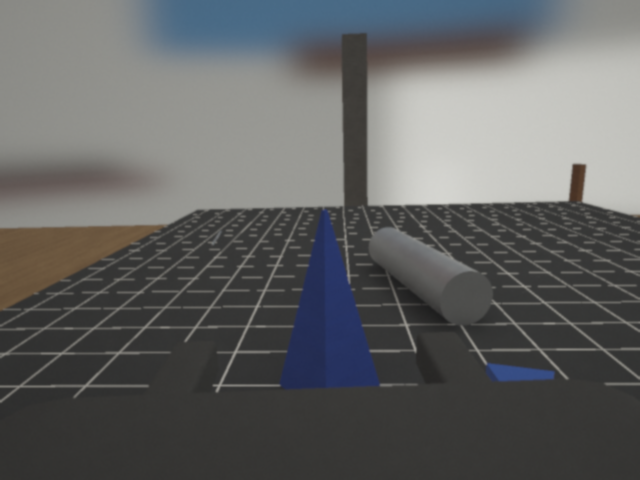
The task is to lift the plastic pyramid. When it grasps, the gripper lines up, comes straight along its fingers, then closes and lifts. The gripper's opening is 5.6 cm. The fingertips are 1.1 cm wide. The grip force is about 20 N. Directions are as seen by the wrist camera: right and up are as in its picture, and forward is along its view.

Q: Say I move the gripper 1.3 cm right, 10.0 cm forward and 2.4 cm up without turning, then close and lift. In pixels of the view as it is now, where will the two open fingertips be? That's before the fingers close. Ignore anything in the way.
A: (288, 256) and (397, 253)

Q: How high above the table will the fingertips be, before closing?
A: 7.6 cm

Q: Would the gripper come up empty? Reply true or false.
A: true

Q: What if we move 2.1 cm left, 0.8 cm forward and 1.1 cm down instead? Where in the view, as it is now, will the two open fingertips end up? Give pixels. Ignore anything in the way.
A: (153, 385) and (339, 377)

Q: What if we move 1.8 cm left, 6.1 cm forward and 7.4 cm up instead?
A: (209, 143) and (341, 139)

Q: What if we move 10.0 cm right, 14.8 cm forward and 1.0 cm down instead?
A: (433, 308) and (521, 304)

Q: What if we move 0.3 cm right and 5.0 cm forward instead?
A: (255, 323) and (395, 317)

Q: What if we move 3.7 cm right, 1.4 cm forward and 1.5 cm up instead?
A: (345, 297) and (521, 290)

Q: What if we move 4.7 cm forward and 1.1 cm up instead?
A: (246, 295) and (389, 290)

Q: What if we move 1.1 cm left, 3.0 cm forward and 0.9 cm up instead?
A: (206, 307) and (366, 301)

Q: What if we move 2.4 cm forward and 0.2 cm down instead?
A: (235, 342) and (400, 336)
